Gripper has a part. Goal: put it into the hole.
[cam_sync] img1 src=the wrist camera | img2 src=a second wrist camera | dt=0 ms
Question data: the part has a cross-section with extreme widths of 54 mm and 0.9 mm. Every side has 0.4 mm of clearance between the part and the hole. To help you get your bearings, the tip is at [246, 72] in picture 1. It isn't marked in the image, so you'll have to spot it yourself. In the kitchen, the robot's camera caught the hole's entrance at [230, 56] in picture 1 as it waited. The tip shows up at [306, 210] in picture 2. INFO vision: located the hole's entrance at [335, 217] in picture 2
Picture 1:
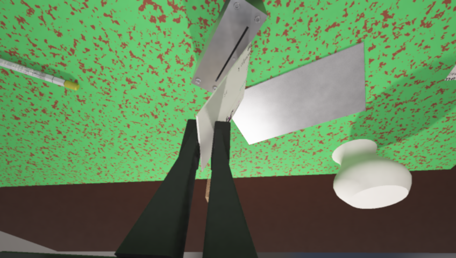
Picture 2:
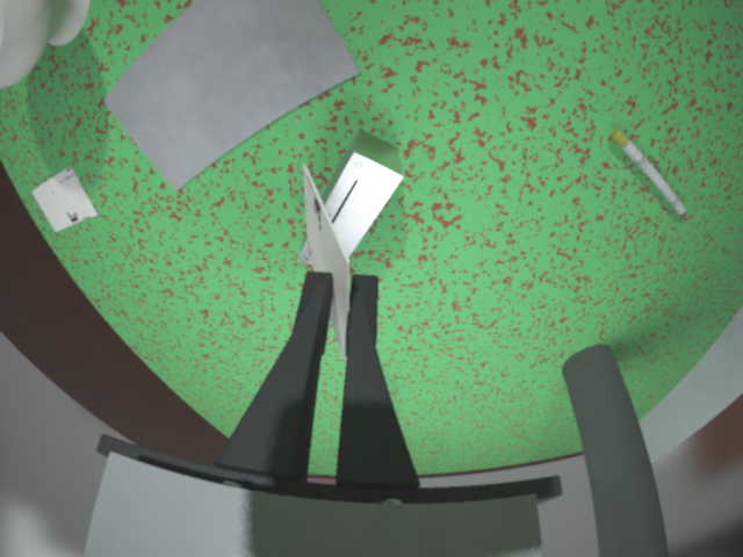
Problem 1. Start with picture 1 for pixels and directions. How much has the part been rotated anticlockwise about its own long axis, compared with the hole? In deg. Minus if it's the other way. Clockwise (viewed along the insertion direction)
25

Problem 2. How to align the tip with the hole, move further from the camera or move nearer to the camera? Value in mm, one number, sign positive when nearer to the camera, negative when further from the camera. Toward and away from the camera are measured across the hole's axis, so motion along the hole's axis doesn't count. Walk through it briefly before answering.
Picture 1: tip at [246, 72], hole at [230, 56]
Picture 2: tip at [306, 210], hole at [335, 217]
Let g be the gap along the axis, d the offset away from picture 1's camera, and s the offset to the right in picture 1
s ≈ 13.9 mm
In picture 1 it looks 12.0 mm out along the axis: 0.43 g + 0.9 d - 0.08 s = 12.0
In picture 2 it looks -0.5 mm out along the axis: 0.55 g - 0.8 d + 0.24 s = -0.5
Solving: g = 8.4 mm, d = 10.6 mm
=> 10.6

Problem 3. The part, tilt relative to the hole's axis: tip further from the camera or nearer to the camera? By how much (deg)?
Nearer, 2°

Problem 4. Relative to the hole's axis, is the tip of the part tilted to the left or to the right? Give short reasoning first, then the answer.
Tip at [246, 72]
50 mm back along its center line: [223, 109]
If it were straight, that would be at [249, 111]
The difference has a component of 25.5 px to the left
At about 1.46 px/mm, that's 25.5 / 1.46 = 17.5 mm
Its back end leans asin(17.5 / 50) = 20° that way, so its tip points to the right
=> Right

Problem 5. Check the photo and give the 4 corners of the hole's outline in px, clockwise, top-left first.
[246, 26], [248, 28], [216, 81], [215, 80]

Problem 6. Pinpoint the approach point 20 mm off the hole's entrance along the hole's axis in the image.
[229, 68]

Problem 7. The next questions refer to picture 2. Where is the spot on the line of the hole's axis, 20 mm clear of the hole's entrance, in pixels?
[331, 237]

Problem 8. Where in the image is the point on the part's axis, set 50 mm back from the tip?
[325, 264]

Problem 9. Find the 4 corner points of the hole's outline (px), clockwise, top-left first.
[355, 180], [358, 181], [318, 249], [316, 248]

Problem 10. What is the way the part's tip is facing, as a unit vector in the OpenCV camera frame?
[-0.32, -0.64, 0.70]

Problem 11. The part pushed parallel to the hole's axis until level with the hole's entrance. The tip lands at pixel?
[308, 202]

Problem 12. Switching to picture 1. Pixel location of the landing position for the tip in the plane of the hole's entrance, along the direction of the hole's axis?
[246, 68]

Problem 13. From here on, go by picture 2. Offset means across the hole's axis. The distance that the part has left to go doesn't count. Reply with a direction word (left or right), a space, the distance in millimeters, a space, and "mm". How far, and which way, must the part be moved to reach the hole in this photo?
right 16.8 mm

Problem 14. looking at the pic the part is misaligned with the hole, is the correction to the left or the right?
to the right
